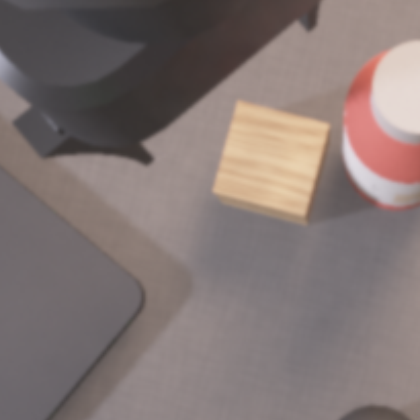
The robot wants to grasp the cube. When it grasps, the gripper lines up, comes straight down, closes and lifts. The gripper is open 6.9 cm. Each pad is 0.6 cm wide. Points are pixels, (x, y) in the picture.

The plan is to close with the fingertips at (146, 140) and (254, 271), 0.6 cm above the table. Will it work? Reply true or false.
false
